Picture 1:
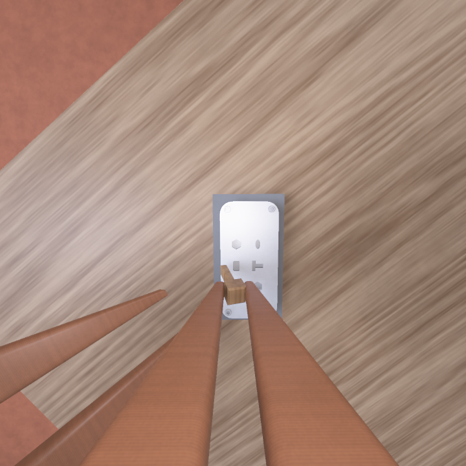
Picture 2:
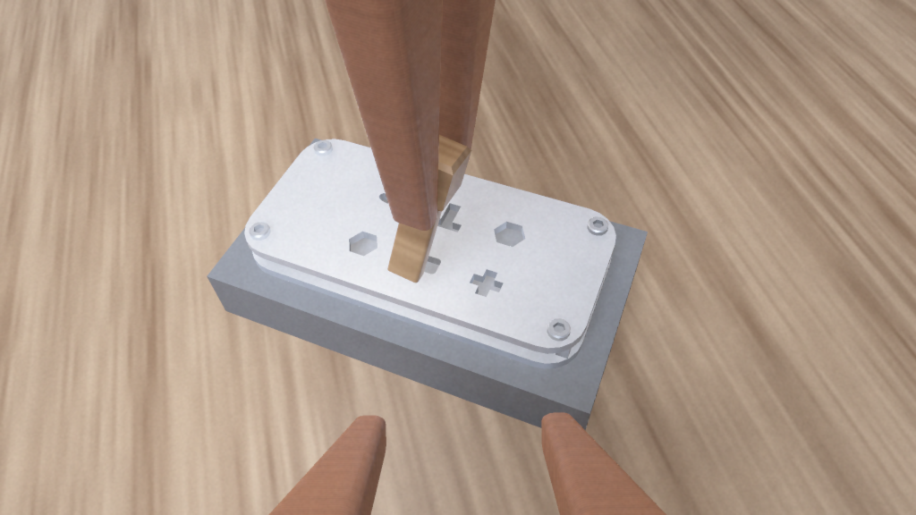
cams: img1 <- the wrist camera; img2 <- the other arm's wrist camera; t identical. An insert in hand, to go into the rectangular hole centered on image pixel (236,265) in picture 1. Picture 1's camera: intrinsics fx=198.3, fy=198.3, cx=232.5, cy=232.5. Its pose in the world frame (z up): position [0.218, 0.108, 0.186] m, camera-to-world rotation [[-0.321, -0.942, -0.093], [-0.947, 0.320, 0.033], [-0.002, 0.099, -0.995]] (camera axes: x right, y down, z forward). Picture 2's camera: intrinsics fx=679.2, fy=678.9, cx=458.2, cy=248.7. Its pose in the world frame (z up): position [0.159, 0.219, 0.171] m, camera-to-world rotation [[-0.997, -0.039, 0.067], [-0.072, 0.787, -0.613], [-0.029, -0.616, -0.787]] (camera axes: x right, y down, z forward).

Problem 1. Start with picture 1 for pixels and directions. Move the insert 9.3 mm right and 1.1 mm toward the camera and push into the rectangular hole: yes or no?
No. Swing the insert's back end 16.1° left and 9.7° toward the camera, pivoting on its tip. Then make that move, and guide it straight in.

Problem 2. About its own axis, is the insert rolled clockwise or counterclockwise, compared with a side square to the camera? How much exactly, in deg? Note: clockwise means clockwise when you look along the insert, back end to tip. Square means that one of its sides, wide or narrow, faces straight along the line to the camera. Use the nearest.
clockwise, 23.8°

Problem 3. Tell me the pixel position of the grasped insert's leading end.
(223, 269)

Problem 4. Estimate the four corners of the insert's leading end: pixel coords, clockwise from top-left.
(220, 265), (226, 264), (226, 274), (220, 274)

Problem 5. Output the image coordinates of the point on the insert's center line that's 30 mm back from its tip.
(235, 292)

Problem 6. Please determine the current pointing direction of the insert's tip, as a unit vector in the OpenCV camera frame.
[-0.27, -0.27, 0.92]

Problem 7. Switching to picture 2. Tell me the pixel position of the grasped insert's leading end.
(405, 271)

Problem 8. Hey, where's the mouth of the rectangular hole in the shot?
(423, 262)

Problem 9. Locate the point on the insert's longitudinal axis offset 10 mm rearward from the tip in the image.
(414, 239)

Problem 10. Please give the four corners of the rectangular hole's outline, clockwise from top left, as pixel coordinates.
(412, 250), (442, 260), (434, 275), (404, 265)

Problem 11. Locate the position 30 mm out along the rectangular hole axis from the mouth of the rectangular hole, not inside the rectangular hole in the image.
(413, 178)

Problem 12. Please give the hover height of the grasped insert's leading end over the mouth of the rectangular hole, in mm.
8.6 mm

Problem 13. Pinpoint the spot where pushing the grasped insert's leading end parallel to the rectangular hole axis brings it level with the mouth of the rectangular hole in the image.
(408, 292)

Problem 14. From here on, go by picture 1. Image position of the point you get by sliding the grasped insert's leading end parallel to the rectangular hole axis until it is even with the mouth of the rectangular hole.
(224, 266)
